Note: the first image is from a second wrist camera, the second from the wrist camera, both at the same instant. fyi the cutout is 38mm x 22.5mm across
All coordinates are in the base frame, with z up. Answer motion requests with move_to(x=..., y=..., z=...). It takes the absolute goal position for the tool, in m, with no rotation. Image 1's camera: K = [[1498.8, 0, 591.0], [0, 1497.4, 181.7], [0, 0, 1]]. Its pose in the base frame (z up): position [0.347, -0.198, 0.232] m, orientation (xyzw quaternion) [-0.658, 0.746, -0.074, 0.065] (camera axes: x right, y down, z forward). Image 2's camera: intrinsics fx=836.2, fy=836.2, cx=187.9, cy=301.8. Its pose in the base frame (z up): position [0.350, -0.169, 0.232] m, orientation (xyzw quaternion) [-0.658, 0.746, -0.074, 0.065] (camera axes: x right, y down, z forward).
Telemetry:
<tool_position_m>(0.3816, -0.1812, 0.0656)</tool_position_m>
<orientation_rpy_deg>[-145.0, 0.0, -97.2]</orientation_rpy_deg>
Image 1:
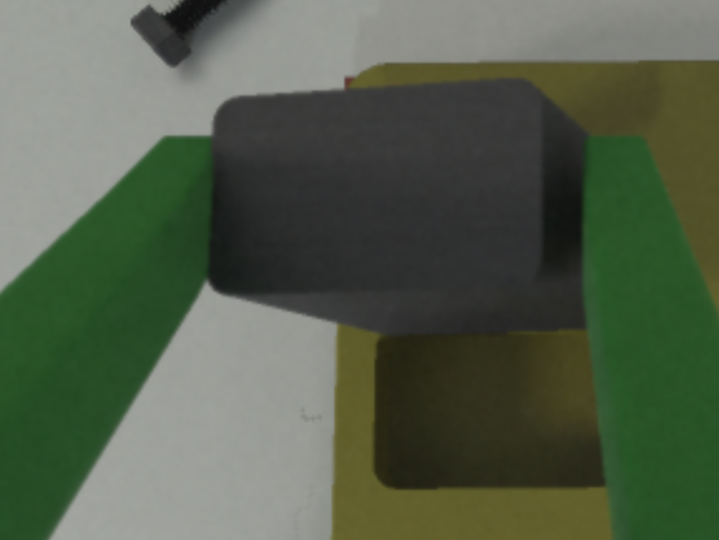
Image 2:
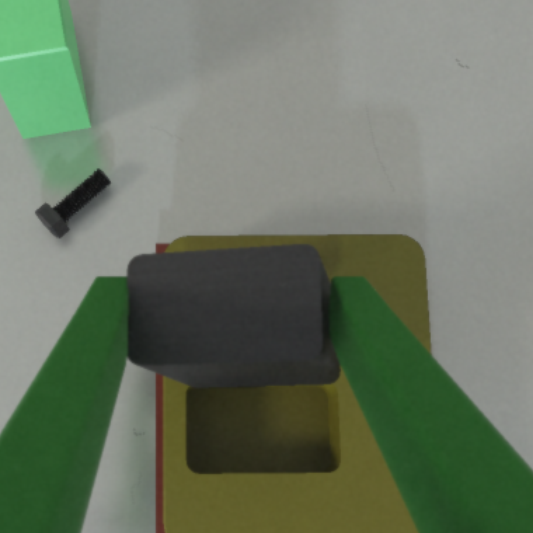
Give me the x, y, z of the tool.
(0.3816, -0.1812, 0.0656)

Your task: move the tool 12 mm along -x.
move_to(x=0.3696, y=-0.1812, z=0.0656)

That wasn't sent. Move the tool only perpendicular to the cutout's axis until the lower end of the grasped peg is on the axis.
move_to(x=0.3616, y=-0.1799, z=0.0656)
